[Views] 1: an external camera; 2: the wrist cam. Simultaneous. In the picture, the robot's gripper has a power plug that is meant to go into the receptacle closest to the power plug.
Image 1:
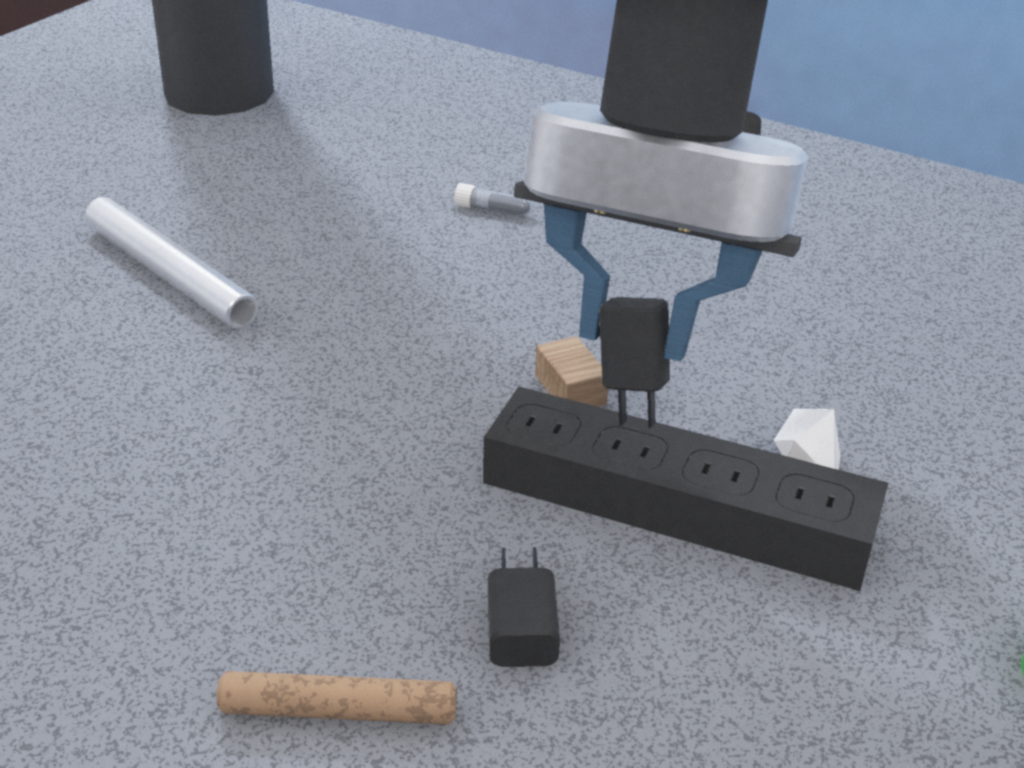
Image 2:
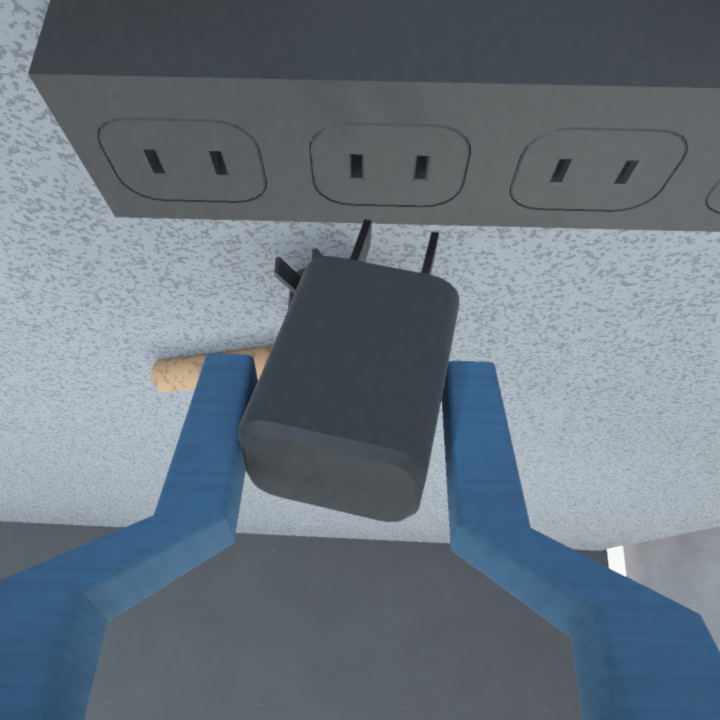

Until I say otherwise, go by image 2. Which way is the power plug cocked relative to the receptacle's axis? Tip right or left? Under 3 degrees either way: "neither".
right

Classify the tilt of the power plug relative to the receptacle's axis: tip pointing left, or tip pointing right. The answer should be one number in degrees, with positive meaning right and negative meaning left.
10.8

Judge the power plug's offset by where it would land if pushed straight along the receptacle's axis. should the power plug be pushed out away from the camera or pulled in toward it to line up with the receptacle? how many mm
pulled in toward the camera, 1.8 mm

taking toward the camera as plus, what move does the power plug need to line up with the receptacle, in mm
+1.8 mm

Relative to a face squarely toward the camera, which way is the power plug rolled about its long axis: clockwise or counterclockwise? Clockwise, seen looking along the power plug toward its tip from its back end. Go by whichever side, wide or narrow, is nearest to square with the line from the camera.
counterclockwise

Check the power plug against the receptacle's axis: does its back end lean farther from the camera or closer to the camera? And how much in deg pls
closer, 16.9 degrees

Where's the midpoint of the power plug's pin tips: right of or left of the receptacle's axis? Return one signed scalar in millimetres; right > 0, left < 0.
2.4
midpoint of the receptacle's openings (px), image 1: [630, 447]
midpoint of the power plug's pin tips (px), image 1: [637, 424]
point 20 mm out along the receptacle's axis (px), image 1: [634, 410]
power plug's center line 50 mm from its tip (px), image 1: [633, 309]
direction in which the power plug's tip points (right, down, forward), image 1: [0.06, 0.96, 0.29]
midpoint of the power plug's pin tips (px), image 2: [400, 237]
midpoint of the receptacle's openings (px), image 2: [388, 168]
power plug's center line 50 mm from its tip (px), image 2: [333, 463]
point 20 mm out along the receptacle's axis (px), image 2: [387, 257]
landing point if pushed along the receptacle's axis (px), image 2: [401, 174]
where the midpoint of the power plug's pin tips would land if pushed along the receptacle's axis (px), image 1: [634, 451]

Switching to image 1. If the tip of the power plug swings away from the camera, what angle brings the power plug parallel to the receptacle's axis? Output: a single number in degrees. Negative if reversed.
18.7

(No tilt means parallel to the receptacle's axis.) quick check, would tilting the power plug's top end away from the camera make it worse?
yes

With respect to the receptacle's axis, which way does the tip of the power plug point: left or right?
right
